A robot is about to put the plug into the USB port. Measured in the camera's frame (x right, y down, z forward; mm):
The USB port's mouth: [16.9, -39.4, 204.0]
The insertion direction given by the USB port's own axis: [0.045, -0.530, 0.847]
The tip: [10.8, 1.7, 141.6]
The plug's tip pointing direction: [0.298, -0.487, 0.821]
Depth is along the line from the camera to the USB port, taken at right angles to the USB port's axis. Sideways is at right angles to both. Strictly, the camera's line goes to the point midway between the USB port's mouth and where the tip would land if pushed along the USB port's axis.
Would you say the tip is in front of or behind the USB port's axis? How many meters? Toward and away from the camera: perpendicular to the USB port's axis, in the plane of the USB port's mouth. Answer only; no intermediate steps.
0.0015 m behind
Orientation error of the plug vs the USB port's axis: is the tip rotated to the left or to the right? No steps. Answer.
Right
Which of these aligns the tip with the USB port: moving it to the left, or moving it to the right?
Right
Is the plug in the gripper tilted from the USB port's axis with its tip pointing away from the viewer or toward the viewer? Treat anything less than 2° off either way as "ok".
Away
